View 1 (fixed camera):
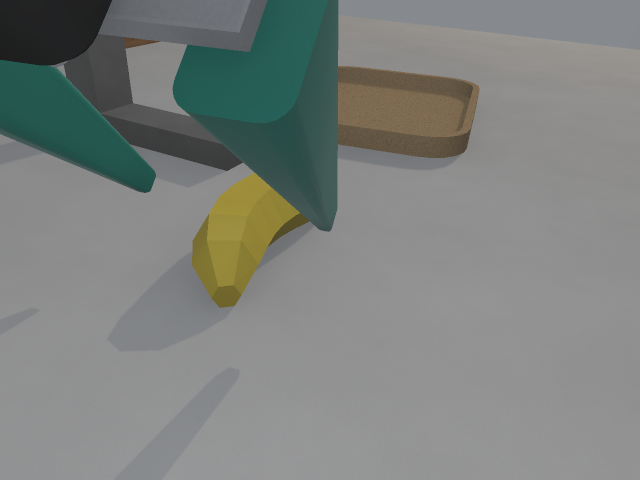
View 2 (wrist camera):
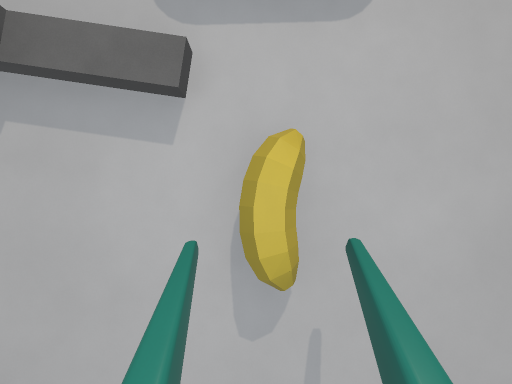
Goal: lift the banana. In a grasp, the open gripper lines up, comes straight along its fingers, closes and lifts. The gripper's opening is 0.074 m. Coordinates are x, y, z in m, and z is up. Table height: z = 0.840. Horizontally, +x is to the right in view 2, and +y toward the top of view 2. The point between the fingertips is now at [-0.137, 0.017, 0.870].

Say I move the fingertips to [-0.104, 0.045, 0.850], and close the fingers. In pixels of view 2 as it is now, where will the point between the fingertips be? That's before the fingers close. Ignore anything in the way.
[327, 191]

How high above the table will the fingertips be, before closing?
0.010 m

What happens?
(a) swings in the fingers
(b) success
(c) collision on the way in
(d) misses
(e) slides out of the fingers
c
